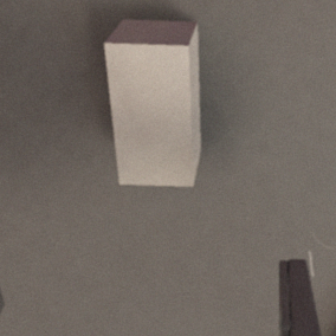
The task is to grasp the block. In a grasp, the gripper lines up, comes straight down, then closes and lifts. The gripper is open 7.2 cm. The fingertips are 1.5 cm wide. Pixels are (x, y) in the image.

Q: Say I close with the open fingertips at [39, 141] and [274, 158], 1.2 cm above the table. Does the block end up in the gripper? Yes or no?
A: Yes
